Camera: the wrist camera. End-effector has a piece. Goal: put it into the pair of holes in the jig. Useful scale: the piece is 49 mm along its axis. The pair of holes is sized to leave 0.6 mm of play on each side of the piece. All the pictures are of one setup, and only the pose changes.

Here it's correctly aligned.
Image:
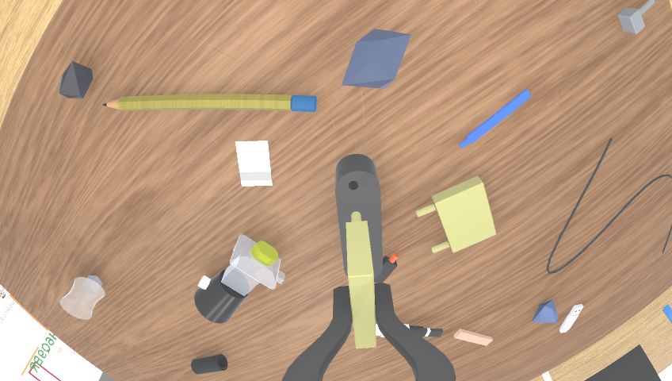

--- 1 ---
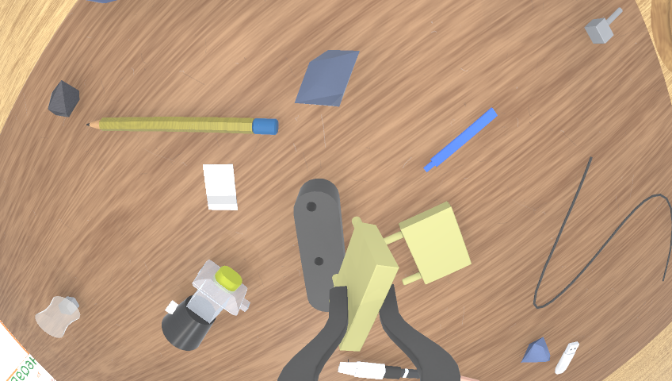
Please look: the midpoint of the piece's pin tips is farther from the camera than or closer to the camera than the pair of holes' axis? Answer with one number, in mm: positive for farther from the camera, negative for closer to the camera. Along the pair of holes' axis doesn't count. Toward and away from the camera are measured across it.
-3.3
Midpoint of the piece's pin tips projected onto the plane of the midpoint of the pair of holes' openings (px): [345, 232]

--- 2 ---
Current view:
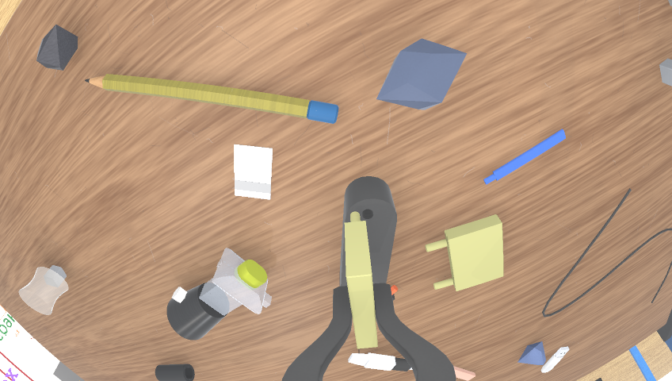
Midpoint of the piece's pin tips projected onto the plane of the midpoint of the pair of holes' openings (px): [358, 243]

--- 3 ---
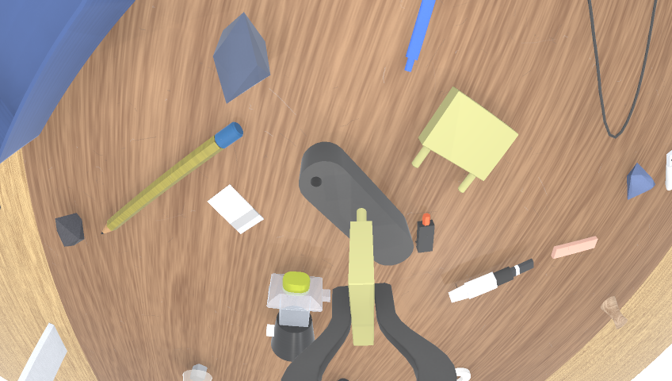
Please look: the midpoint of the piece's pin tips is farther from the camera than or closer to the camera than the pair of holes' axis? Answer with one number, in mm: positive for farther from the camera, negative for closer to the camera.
+13.4
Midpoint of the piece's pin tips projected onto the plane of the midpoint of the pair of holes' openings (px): [360, 222]

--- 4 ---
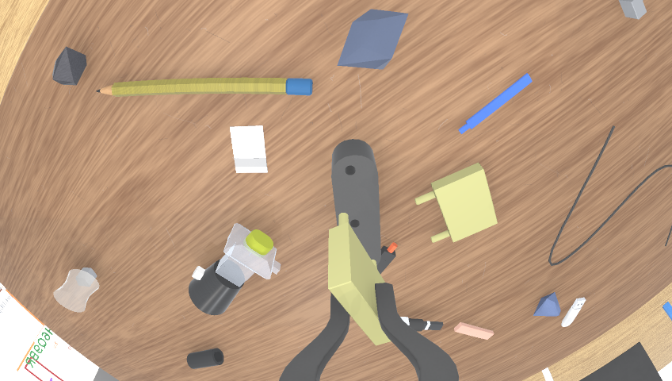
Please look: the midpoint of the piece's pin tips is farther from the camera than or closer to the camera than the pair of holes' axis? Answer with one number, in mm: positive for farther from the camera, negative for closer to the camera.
+7.8
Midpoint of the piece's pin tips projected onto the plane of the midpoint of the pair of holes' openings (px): [355, 209]

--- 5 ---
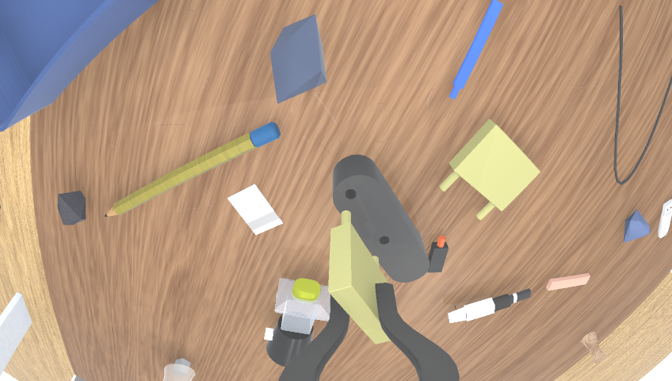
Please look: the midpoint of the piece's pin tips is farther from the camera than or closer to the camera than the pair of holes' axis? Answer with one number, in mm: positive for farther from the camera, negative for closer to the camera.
+4.3
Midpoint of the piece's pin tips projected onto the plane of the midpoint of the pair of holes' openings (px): [359, 226]

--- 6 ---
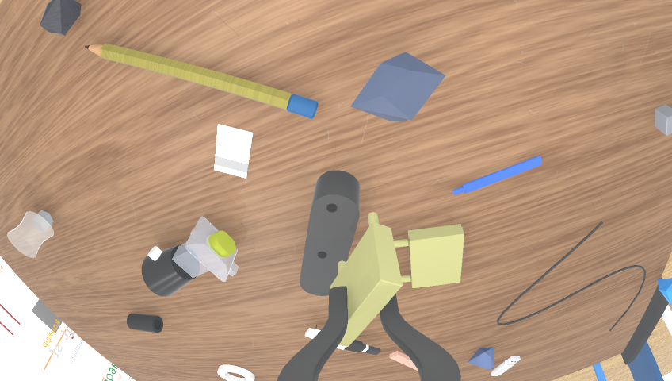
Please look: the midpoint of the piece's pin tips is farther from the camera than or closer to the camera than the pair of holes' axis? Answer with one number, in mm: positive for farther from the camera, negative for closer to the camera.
-6.4
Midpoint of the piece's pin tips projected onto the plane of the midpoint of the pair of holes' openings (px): [357, 226]

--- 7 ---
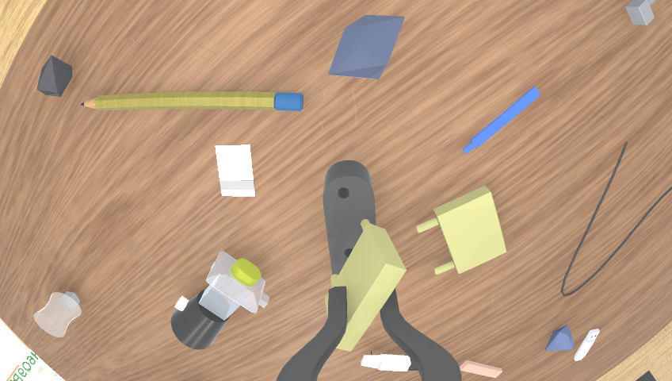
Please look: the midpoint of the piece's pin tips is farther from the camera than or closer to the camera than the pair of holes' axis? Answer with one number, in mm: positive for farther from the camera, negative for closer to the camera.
+13.5
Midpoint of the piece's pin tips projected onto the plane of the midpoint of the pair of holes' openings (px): [349, 246]
